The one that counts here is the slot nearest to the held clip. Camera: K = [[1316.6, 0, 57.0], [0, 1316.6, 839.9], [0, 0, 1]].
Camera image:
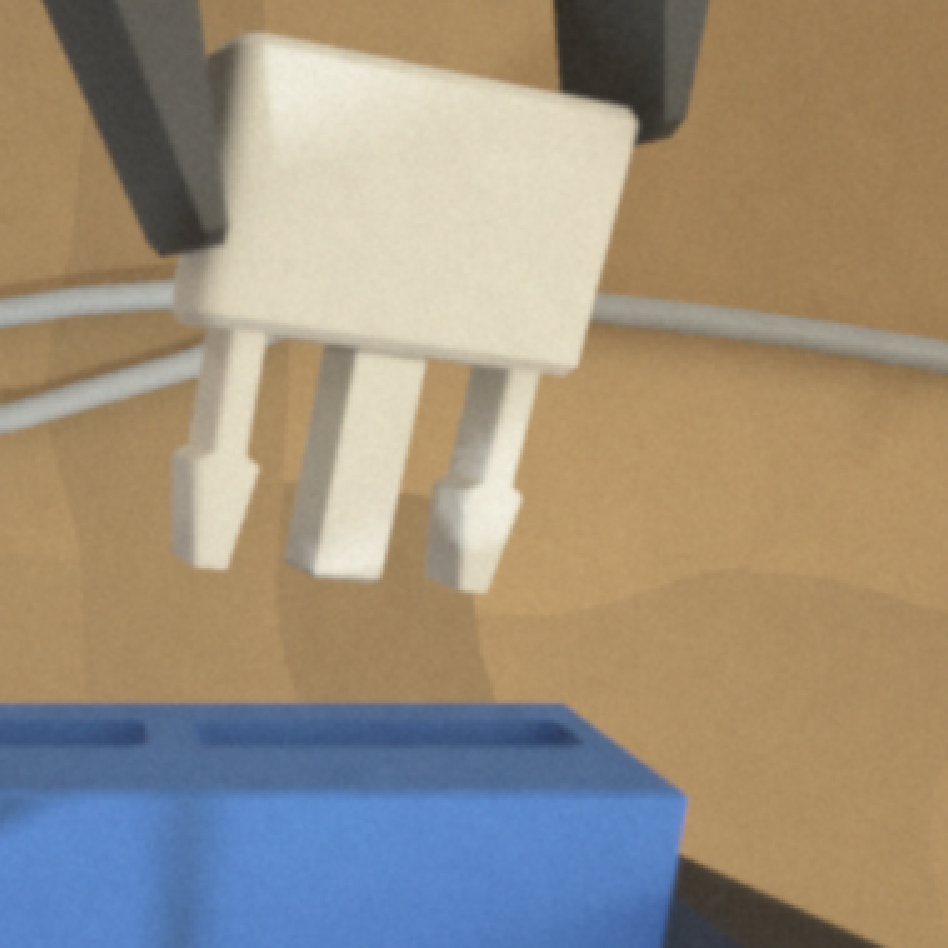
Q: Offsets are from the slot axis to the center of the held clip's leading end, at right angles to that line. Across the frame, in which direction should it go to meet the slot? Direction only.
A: right
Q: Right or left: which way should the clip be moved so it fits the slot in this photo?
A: right
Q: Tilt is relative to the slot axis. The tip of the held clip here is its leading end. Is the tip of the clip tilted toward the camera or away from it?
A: toward
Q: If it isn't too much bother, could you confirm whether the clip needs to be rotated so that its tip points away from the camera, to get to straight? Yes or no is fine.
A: Yes
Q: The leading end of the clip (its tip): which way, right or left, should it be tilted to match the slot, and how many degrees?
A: Right, 7°
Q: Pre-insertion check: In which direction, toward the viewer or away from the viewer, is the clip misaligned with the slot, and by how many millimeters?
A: Away from the viewer, 8.9 mm
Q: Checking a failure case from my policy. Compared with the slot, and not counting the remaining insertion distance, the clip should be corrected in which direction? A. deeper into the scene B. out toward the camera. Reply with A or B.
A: B
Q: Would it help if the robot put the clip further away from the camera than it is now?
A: No
